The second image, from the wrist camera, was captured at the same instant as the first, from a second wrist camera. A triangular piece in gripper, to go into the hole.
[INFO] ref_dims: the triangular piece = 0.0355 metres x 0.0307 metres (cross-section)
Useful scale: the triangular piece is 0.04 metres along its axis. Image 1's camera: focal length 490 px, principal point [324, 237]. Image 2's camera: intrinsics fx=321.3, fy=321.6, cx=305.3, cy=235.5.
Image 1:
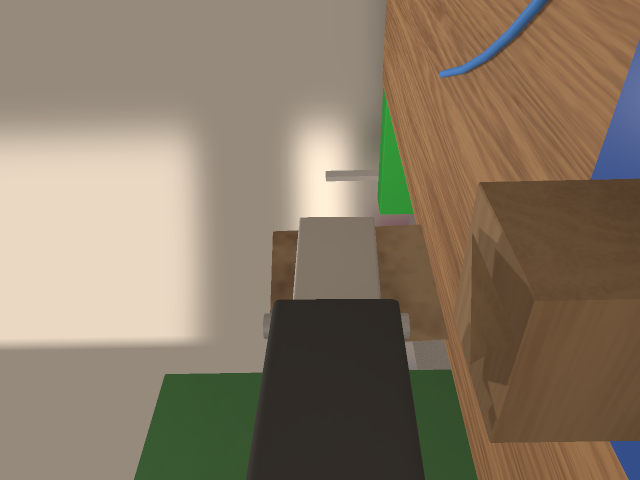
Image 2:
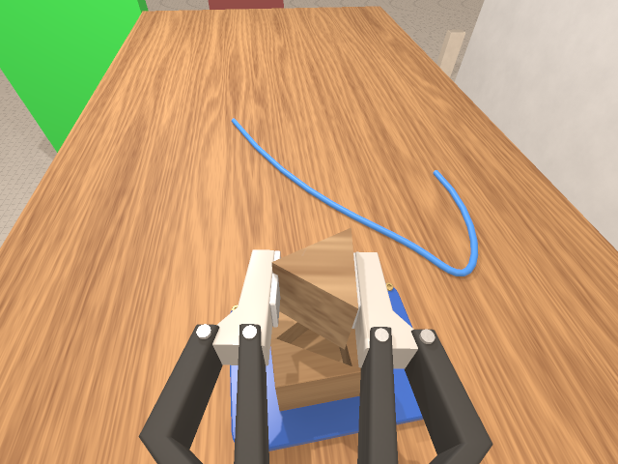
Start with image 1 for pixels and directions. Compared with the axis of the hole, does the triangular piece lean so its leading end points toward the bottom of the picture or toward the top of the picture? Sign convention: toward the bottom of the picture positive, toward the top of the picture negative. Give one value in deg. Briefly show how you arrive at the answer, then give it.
Leading end at [428, 299]
10 mm back along its center line: [390, 301]
If it were straight, that would be at [390, 300]
The difference has a component of 1.2 px toward the bottom of the picture
At about 3.82 px/mm, that's 1.2 / 3.82 = 0.3 mm
Its rear end leans asin(0.3 / 10) = 2° that way, so its leading end points toward the top of the picture
Final answer: -2
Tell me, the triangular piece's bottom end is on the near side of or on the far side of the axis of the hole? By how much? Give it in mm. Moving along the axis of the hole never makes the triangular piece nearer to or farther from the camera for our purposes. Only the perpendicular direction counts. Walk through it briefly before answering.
Image 1: leading end at [428, 299], hole at [483, 310]
Image 2: leading end at [320, 311], hole at [320, 331]
Let g be the gap along the axis, d the offset away from image 1's camera, and s the offset downward in image 1
s ≈ -2.9 mm
In image 1 it looks 13.8 mm out along the axis: 0.96 g + 0.29 d = 13.8
In image 2 it looks -1.1 mm across the axis (right is positive): -0.9 d - 0.44 s = -1.1
Solving: g = 13.6 mm, d = 2.6 mm
Final answer: far side, 2.6 mm
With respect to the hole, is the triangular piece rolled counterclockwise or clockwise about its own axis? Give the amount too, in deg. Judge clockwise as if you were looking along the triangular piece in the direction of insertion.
clockwise, 11 degrees
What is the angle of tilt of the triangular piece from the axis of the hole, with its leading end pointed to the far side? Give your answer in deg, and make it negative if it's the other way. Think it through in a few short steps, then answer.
If it were straight, the triangular piece would be seen about 79° from end-on
It's seen about 78° from end-on
Its rear end leans 79 - 78 = 1° to the near side, so its leading end points to the far side
Final answer: 1
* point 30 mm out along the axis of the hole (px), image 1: [366, 312]
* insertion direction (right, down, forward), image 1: [1.00, -0.02, -0.01]
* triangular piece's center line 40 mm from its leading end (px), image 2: [326, 264]
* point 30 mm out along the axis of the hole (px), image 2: [324, 301]
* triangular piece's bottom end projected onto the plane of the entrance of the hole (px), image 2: [319, 323]
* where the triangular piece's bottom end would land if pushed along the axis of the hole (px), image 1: [479, 298]
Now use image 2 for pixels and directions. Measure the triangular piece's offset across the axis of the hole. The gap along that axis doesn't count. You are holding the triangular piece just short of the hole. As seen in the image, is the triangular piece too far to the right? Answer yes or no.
No
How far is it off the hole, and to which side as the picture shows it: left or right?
1.1 mm to the left
